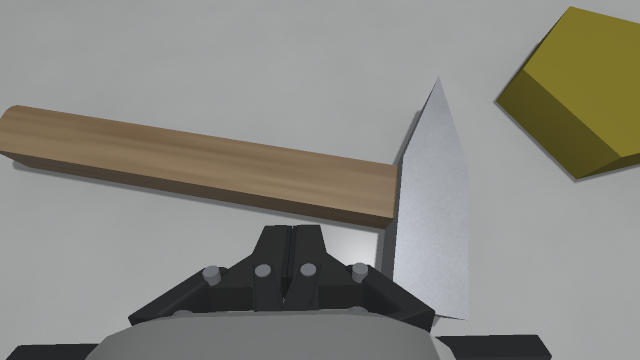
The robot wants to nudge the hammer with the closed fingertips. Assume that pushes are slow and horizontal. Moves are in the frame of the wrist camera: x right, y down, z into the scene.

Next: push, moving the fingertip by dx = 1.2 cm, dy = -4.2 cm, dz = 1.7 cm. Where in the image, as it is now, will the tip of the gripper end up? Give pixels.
[323, 131]

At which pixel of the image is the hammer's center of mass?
[397, 204]

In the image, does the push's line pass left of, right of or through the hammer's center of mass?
Left of it

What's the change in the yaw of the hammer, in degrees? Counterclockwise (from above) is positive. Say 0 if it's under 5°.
-35

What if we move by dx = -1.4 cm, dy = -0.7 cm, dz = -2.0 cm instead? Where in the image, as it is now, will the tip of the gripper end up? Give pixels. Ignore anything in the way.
[243, 224]

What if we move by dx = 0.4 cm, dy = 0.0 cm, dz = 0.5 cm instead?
[304, 233]

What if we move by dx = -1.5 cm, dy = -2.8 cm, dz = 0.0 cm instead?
[251, 161]
